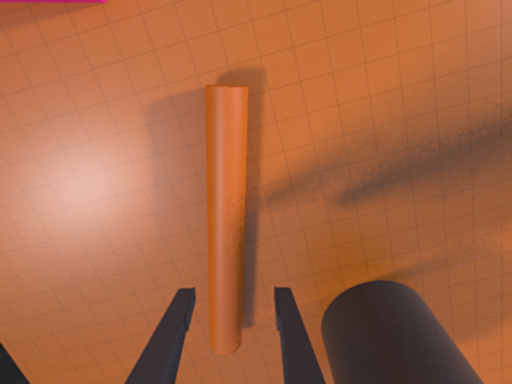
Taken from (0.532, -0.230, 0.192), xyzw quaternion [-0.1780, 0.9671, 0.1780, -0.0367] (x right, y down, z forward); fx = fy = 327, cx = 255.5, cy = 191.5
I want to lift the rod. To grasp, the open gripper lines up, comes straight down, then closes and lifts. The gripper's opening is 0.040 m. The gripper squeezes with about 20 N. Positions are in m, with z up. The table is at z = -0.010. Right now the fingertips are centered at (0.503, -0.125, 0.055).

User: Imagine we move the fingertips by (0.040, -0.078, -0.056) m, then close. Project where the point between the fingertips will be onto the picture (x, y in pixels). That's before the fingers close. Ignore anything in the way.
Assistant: (220, 105)

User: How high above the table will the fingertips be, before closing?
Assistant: 0.008 m

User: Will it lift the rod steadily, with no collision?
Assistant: Yes.

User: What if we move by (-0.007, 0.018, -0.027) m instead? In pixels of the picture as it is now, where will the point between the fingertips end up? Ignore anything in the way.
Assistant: (238, 290)

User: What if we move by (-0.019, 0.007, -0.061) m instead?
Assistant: (261, 252)

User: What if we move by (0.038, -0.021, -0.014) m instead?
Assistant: (180, 222)

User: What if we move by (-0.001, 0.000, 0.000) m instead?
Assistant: (237, 293)
